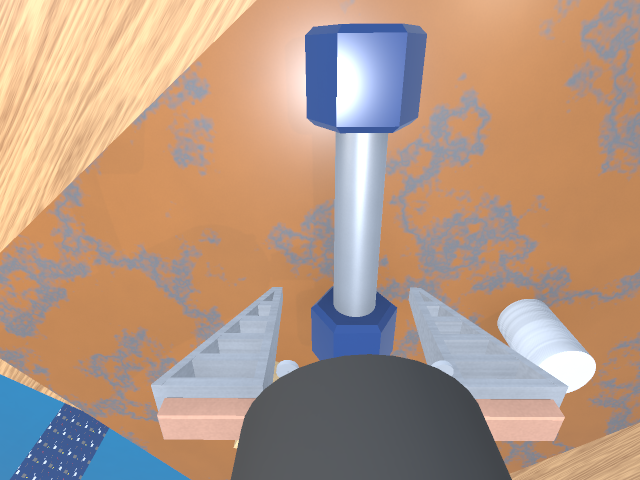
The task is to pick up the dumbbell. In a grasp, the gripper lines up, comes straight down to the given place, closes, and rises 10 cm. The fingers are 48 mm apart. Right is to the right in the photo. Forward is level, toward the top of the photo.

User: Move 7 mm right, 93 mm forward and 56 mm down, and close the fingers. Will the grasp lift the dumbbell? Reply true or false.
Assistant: false

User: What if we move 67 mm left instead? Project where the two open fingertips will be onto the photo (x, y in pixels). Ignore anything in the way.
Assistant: [105, 293] and [232, 293]

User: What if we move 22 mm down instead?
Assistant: [287, 263] and [398, 263]

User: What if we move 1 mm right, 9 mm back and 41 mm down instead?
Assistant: [293, 259] and [391, 259]

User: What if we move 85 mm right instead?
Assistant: [508, 293] and [635, 293]
